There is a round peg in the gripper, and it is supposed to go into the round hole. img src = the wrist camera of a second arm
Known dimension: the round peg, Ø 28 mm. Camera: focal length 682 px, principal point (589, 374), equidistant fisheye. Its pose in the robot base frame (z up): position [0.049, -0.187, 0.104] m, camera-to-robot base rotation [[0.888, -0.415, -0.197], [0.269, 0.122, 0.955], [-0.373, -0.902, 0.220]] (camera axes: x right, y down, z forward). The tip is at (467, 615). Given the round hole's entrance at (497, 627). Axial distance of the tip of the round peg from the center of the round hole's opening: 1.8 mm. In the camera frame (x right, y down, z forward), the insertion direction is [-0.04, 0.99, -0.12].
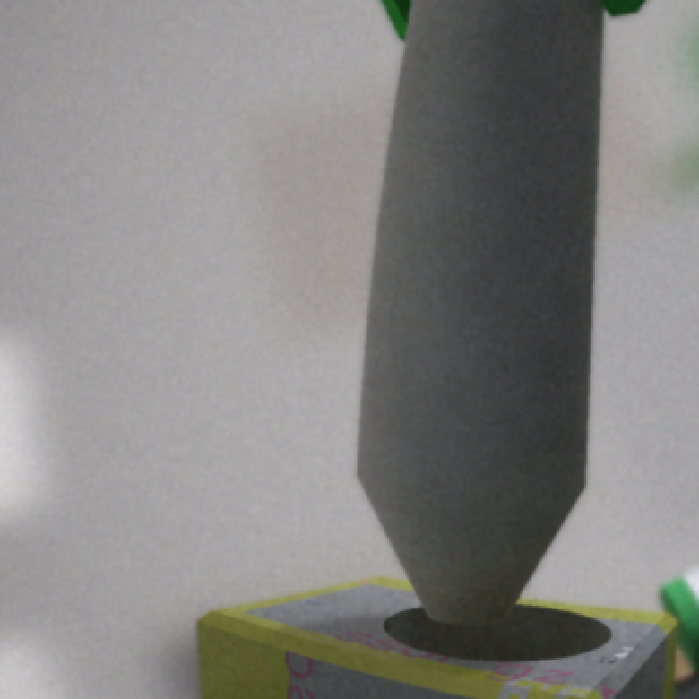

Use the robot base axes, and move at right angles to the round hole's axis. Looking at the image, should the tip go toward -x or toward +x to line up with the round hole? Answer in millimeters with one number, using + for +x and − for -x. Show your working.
Move to the right ≈ 3.8 mm, along [0.83, 0.41, -0.39]
Move away from the viewer ≈ 1.5 mm, along [-0.37, 0.91, 0.17]
x: 3.8 × 0.83 + 1.5 × -0.37 = 2.6 mm
Answer: 2.6
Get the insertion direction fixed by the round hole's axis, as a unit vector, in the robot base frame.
[-0.42, 0.00, -0.91]
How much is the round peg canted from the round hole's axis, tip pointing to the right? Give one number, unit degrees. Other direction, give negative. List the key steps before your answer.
Tip at (467, 615)
50 mm back along its center line: (487, 217)
If it were straight, that would be at (487, 217)
The difference has a component of 0.0 px to the left
At about 7.79 px/mm, that's 0.0 / 7.79 = 0.0 mm
Its back end leans asin(0.0 / 50) = 0° that way
Answer: 0
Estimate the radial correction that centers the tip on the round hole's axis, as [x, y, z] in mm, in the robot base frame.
[2.6, 2.9, -1.2]
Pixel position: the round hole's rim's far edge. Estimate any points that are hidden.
(495, 602)
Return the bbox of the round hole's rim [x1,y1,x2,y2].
[383, 602, 611, 661]
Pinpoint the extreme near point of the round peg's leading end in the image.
(466, 625)
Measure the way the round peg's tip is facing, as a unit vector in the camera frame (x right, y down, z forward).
[-0.04, 0.99, -0.12]
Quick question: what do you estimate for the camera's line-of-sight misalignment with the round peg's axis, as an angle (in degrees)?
76
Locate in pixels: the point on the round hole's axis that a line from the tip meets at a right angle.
(497, 614)
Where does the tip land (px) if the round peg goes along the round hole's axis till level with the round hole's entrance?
(467, 629)
